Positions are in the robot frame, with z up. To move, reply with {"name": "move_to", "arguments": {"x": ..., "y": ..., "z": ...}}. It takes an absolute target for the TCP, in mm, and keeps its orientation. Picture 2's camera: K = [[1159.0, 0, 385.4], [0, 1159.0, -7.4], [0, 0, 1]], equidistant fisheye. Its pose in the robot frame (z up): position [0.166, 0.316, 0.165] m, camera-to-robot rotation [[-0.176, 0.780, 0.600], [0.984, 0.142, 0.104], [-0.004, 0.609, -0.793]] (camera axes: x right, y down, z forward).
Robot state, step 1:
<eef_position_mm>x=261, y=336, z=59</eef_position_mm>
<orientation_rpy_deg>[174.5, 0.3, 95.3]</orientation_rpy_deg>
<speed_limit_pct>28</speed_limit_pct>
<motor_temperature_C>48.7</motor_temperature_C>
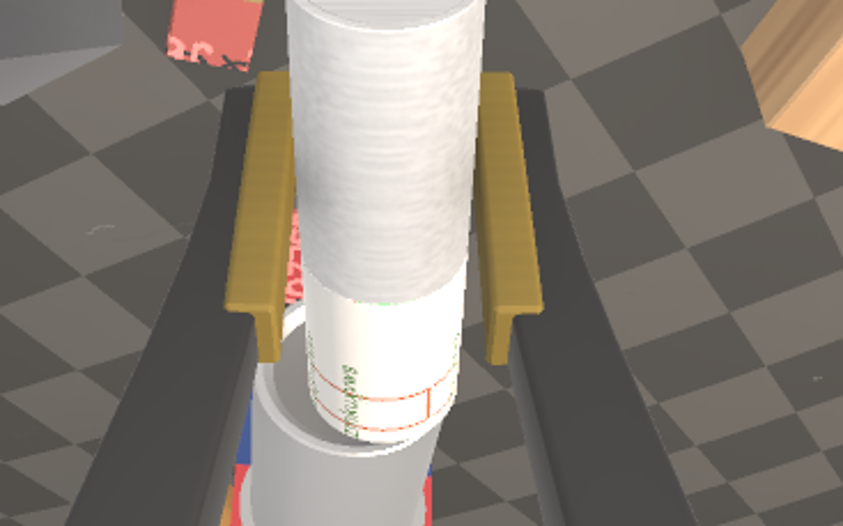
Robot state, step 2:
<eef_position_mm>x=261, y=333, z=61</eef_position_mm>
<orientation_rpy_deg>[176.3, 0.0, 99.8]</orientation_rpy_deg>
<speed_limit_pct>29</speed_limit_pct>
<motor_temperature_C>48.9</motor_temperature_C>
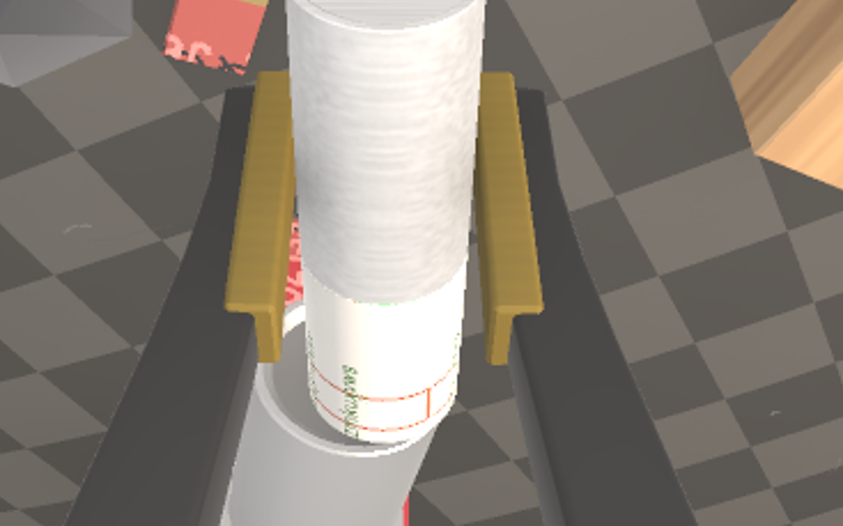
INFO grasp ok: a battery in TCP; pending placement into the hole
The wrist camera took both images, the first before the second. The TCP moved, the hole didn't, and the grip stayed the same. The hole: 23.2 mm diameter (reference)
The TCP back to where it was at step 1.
{"name": "move_to", "arguments": {"x": 261, "y": 336, "z": 59}}
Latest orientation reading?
[176.3, 0.0, 99.8]
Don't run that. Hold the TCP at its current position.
{"name": "move_to", "arguments": {"x": 261, "y": 333, "z": 61}}
